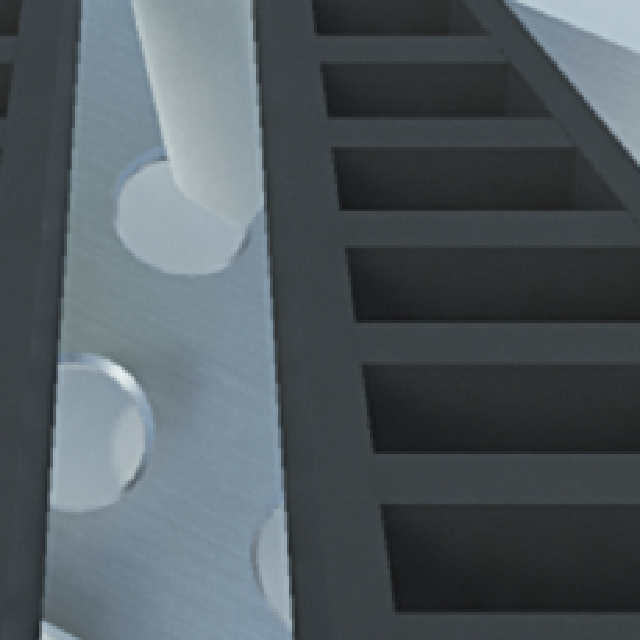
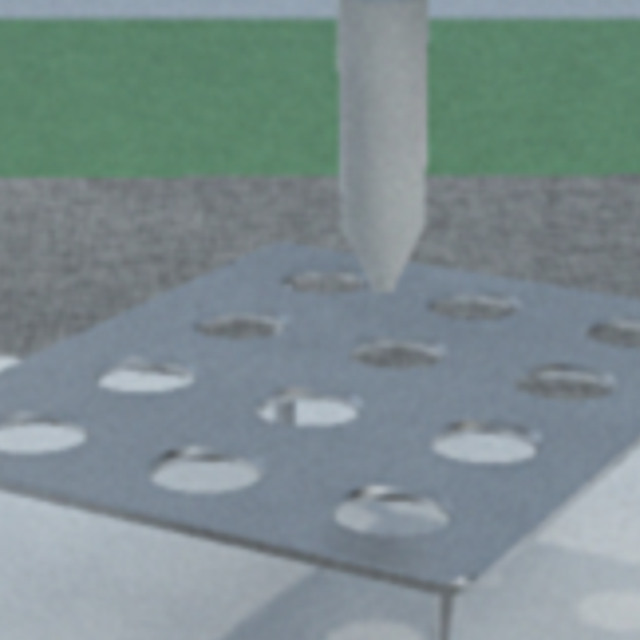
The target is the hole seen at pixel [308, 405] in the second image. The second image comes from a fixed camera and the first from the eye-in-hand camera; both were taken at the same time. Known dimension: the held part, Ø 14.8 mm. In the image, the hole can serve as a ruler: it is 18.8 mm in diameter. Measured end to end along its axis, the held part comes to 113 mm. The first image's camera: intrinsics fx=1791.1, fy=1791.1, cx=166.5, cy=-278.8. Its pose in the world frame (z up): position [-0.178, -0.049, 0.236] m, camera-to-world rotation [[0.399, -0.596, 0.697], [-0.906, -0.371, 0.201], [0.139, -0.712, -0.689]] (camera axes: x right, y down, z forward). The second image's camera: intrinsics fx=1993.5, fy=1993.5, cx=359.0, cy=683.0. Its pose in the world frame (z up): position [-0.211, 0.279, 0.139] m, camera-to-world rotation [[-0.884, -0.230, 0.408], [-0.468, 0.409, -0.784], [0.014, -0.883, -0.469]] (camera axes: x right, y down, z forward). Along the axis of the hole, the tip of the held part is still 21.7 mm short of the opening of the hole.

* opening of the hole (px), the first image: (183, 208)
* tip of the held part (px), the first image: (239, 213)
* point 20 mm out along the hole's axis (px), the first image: (205, 130)
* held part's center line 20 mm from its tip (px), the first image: (223, 126)
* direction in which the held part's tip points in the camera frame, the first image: [0.13, 0.71, 0.69]
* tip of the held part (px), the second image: (383, 287)
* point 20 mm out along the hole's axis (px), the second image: (308, 300)
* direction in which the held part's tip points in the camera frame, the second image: [0.01, 0.73, 0.68]
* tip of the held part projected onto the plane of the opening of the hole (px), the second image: (380, 400)
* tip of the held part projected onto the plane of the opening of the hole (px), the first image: (213, 296)
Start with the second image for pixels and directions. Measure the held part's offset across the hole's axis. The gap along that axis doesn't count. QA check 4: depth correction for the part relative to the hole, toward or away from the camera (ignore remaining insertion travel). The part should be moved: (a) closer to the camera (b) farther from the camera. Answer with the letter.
a
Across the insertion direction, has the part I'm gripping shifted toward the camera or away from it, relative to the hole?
It has shifted away from the camera.
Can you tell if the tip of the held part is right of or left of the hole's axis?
right
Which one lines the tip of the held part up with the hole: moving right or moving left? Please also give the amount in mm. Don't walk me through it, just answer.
13.4 mm left
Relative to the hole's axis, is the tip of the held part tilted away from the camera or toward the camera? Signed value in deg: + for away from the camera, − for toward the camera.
+15
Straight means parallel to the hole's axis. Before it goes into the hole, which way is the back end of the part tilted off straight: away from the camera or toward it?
The back end is tilted 15° toward the camera.
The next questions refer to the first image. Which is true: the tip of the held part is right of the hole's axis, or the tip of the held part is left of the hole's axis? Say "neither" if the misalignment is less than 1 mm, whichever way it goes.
right
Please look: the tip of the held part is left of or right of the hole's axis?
right
